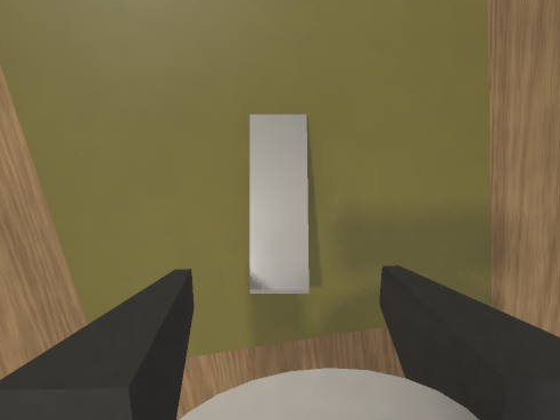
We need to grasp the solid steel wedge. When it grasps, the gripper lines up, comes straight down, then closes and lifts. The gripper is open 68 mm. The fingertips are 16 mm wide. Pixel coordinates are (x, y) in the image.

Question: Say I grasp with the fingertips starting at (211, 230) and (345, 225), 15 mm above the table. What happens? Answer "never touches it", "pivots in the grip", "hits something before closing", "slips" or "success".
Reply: success
